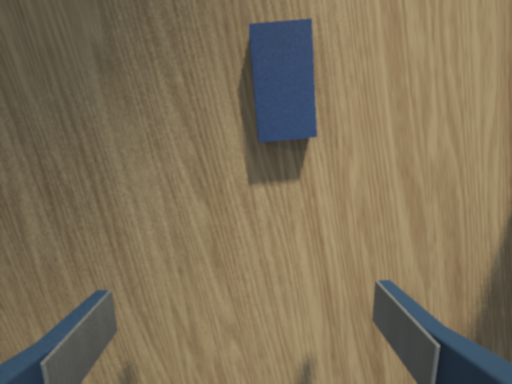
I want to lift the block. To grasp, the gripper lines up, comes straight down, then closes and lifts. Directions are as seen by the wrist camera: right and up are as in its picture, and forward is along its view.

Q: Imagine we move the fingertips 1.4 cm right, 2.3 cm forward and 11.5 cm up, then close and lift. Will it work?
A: Yes.

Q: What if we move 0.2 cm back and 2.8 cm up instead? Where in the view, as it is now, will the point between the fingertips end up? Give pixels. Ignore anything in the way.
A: (246, 235)

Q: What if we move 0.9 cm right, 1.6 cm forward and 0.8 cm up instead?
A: (266, 272)

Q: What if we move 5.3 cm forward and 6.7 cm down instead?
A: (249, 375)
